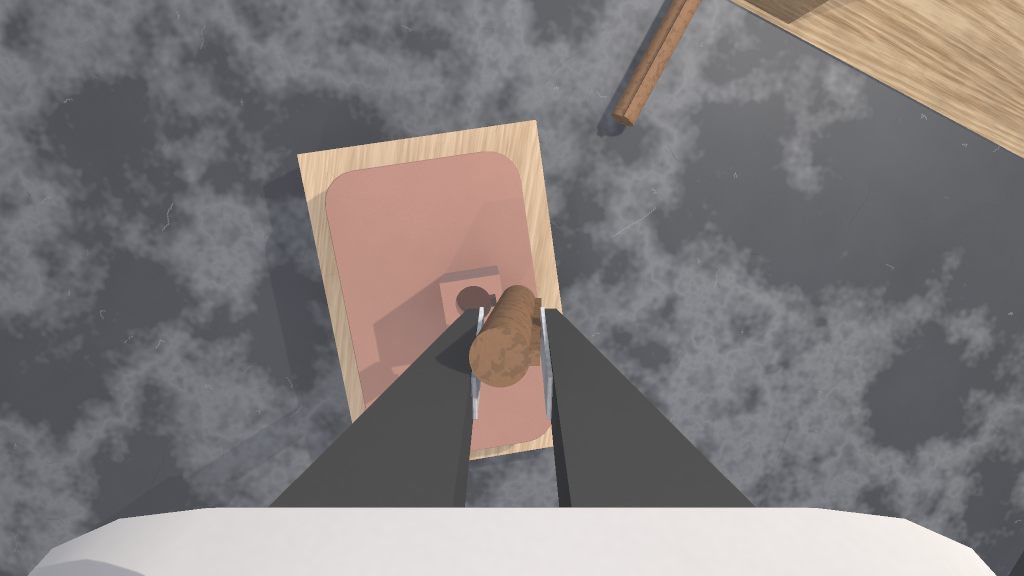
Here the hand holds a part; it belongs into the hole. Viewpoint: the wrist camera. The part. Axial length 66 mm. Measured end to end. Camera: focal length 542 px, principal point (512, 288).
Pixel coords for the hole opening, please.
(473, 303)

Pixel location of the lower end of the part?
(517, 302)

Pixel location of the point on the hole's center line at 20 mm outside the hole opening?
(472, 315)

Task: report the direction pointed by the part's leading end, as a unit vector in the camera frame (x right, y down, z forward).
[0.06, -0.11, 0.99]

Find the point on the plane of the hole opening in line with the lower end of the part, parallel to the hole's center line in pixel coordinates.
(513, 290)

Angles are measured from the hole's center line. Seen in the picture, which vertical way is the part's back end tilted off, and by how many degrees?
Up, 2.0°

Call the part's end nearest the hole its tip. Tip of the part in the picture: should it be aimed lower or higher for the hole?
higher

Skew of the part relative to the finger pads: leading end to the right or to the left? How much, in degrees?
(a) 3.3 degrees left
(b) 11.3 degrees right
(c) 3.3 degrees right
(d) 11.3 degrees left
c

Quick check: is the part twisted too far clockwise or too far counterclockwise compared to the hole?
clockwise

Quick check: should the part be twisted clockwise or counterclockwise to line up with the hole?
counterclockwise

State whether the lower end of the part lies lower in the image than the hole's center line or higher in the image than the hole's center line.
higher

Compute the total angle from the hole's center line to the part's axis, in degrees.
6.9 degrees
